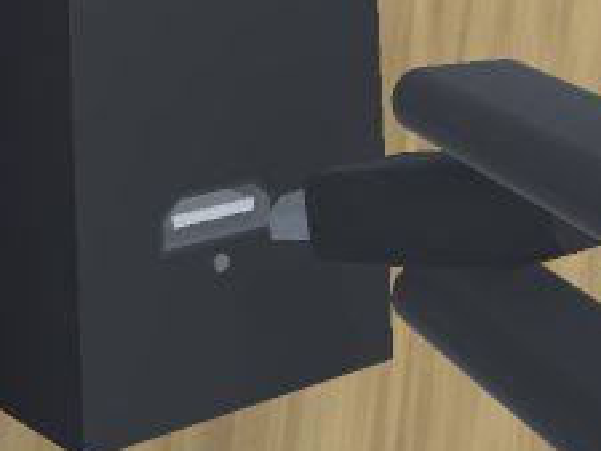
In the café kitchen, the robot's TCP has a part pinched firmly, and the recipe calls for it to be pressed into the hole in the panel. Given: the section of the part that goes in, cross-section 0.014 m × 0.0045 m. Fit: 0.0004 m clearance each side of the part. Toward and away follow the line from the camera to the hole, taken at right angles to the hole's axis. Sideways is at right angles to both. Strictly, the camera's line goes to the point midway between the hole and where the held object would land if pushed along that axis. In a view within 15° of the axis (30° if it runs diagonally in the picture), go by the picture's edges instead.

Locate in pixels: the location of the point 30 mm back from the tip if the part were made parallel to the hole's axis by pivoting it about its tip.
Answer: (498,260)
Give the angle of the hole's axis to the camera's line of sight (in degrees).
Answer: 36°
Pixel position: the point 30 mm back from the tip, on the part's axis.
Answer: (492,204)
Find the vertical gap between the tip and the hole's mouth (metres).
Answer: 0.0070 m
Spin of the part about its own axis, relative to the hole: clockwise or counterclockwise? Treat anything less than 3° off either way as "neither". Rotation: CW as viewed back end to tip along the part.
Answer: neither
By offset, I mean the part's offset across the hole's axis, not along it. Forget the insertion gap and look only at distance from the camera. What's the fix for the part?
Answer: Move it toward the camera.
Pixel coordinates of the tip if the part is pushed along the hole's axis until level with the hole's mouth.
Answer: (281,196)
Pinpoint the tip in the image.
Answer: (317,207)
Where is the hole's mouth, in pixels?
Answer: (218,214)
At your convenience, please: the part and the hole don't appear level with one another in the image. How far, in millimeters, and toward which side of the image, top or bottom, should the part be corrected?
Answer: Toward the bottom, 3.9 mm
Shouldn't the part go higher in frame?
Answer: No
